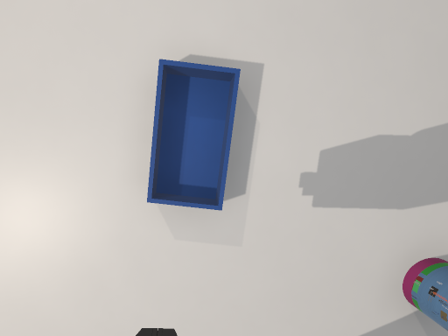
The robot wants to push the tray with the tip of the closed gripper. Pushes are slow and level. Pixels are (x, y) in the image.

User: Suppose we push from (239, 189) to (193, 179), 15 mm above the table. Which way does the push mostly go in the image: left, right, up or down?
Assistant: left

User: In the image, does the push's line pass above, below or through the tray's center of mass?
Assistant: Below it

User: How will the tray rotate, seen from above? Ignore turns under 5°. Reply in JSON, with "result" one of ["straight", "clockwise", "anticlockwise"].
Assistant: {"result": "clockwise"}
